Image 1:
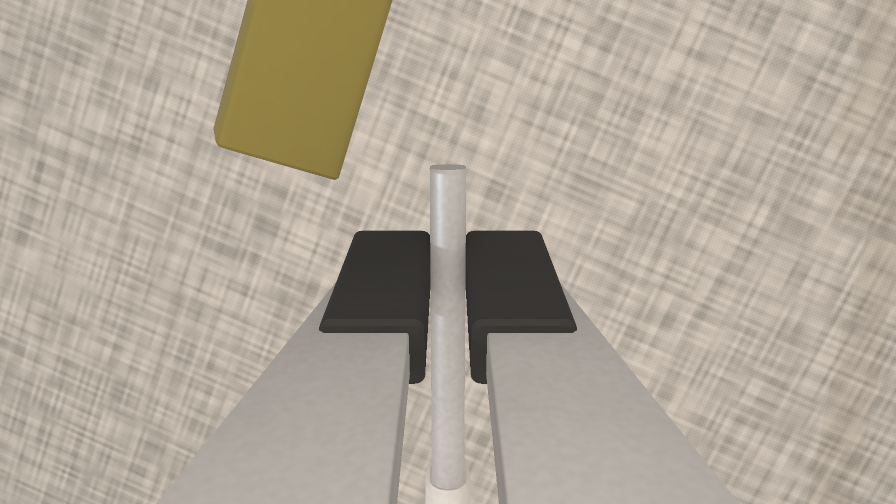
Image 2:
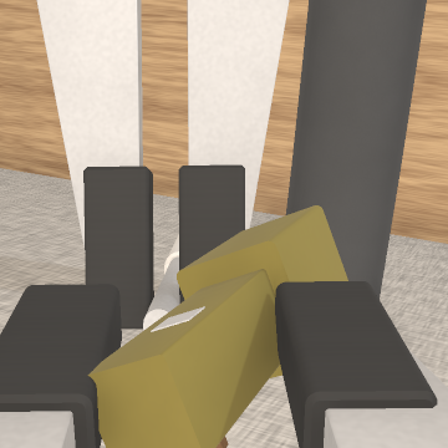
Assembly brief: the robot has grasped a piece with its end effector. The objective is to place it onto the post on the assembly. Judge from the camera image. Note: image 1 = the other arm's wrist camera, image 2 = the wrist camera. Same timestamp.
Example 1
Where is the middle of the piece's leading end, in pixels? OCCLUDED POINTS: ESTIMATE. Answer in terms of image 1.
(272, 154)
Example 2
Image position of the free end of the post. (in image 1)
(448, 166)
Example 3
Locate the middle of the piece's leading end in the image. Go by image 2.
(296, 269)
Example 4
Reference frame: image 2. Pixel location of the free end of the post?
(159, 332)
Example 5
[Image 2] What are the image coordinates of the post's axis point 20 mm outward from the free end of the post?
(142, 377)
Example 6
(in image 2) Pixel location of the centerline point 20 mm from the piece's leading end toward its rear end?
(252, 311)
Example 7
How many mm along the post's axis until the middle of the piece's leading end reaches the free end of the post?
2.3 mm
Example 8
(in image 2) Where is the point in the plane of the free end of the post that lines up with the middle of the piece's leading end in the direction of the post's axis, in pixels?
(295, 265)
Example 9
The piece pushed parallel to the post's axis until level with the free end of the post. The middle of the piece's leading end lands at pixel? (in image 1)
(273, 176)
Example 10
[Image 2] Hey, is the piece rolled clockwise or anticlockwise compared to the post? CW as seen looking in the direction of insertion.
Anticlockwise
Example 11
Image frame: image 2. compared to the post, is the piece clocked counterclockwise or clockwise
counterclockwise
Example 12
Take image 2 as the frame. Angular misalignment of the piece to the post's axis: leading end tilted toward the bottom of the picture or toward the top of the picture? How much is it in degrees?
Up, 3.9°
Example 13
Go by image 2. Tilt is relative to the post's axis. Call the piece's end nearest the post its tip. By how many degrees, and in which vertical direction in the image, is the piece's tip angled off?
3.9° up
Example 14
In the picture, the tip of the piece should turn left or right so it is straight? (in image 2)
left
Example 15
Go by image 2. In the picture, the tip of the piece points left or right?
right
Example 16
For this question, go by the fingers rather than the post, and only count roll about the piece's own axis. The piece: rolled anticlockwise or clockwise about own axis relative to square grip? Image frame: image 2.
Anticlockwise
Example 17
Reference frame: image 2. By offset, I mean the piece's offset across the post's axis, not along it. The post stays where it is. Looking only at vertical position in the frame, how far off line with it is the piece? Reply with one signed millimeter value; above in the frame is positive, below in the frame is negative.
+9.8 mm
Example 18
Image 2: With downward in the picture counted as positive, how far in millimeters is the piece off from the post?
-9.8 mm
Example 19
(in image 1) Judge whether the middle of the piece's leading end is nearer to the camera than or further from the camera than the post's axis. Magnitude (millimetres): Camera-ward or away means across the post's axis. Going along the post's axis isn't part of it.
Nearer, 7.0 mm
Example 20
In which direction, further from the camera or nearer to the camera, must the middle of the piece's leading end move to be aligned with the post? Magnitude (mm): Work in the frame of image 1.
Further, 7.0 mm
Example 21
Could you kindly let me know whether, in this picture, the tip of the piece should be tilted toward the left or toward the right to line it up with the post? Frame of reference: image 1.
The tip should be tilted toward the right.
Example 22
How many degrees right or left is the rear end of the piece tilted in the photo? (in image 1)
18.8° right.
